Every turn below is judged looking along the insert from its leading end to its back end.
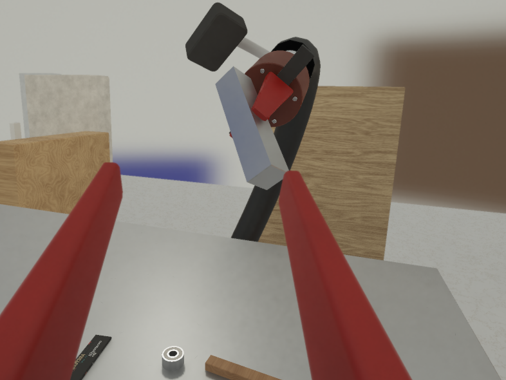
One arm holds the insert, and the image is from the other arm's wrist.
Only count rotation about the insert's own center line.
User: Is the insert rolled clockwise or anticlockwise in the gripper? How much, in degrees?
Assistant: Clockwise, 10°
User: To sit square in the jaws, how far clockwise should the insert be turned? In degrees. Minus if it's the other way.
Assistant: -10
